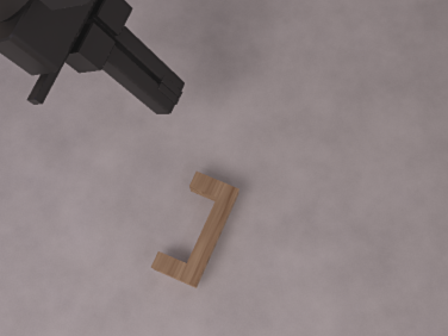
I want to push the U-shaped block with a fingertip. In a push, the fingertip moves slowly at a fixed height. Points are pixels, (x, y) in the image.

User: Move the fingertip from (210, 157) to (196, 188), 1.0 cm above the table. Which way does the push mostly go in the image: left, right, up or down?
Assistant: down

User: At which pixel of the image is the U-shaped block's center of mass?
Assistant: (202, 231)

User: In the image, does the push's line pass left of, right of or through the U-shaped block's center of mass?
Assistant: Left of it

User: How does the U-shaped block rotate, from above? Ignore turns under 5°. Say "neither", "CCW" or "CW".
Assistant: CCW
